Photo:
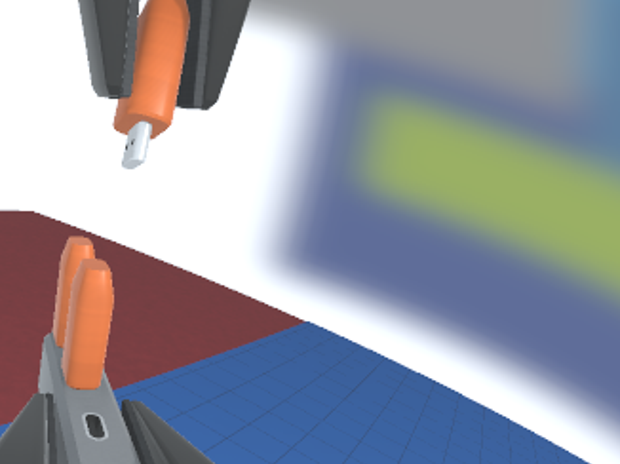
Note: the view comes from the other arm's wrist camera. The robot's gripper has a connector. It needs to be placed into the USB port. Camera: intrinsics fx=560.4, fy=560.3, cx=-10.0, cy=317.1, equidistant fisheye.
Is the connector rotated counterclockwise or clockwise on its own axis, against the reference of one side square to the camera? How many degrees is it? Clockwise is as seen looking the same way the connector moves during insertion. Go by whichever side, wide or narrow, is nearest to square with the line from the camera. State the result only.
Counterclockwise, 14°
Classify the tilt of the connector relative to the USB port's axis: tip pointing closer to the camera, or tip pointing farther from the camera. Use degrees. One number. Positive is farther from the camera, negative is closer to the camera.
-19
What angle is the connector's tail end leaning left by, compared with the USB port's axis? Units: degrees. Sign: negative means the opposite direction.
-5
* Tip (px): (132, 164)
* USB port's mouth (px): (94, 426)
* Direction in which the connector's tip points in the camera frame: [-0.24, 0.97, 0.06]
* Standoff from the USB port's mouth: 51.6 mm
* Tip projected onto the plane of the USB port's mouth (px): (93, 426)
